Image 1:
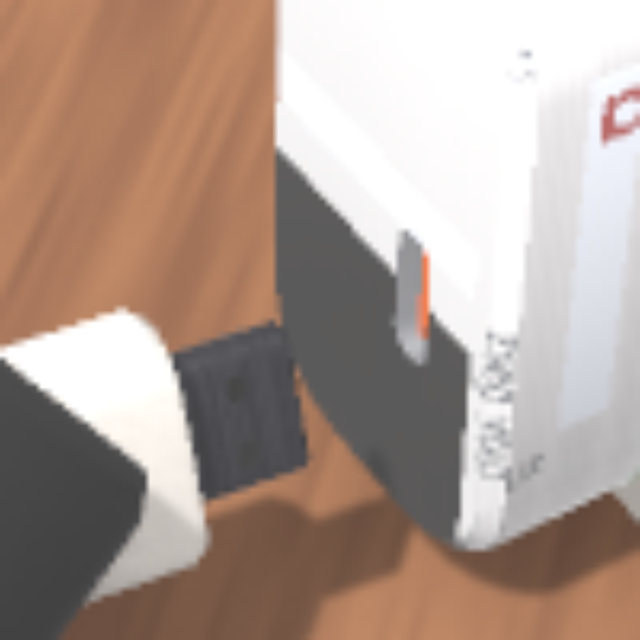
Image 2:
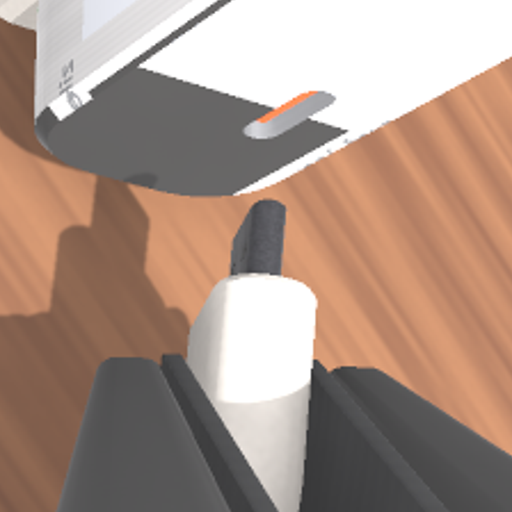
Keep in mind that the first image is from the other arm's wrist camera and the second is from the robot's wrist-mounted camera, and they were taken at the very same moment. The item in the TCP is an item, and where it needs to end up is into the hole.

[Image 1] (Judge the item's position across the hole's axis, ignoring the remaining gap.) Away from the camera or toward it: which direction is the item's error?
Away from the camera.

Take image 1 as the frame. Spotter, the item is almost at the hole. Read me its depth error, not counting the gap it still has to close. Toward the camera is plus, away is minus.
-3 mm

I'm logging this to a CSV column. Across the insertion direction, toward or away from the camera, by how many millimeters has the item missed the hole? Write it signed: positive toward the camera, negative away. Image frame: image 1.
-3

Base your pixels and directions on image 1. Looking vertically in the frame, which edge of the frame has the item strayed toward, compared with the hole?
The bottom edge

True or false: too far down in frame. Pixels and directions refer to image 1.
True

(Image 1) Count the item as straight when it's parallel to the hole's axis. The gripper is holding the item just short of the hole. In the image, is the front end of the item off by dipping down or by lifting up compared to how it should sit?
down

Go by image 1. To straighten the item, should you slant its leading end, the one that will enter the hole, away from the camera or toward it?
away

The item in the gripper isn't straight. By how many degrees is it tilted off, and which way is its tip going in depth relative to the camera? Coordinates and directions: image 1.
3°, tip toward the camera

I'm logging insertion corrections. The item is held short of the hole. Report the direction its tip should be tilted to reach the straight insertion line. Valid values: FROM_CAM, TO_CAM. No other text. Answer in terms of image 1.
FROM_CAM

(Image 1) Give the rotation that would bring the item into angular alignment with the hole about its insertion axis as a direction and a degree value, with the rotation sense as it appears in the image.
clockwise 24 deg
